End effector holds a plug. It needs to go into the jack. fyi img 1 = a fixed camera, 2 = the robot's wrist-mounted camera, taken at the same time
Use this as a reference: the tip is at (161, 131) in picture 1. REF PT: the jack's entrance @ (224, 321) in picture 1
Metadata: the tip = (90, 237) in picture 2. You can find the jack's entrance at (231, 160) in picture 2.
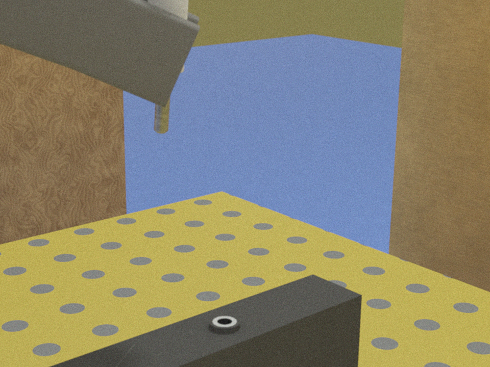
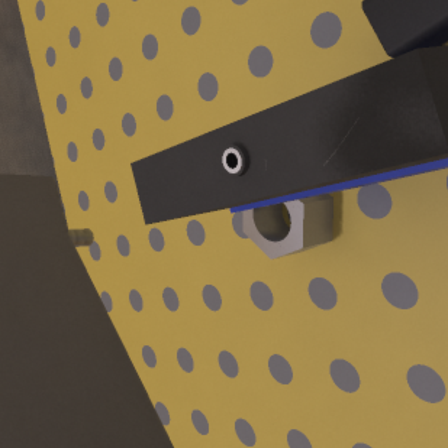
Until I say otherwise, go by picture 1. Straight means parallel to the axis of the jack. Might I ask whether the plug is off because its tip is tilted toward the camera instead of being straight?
No

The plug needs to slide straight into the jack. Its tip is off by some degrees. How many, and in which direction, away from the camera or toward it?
6 degrees, away from the camera.

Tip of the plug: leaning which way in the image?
Left

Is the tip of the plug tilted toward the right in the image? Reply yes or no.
no

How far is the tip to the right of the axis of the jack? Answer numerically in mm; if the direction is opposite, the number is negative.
-18

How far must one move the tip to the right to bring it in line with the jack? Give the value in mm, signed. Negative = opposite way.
18

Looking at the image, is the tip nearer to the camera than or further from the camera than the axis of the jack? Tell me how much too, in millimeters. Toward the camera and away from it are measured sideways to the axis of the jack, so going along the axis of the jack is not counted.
further, 3 mm

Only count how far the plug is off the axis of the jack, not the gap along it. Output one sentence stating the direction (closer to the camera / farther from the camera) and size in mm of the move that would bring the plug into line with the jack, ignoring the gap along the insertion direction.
Move it 3 mm closer to the camera.
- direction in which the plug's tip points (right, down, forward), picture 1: [-0.09, 0.92, 0.39]
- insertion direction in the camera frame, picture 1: [-0.01, 0.96, 0.29]
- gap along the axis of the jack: 56 mm
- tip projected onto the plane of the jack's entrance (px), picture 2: (278, 199)
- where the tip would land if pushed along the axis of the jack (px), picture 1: (163, 317)
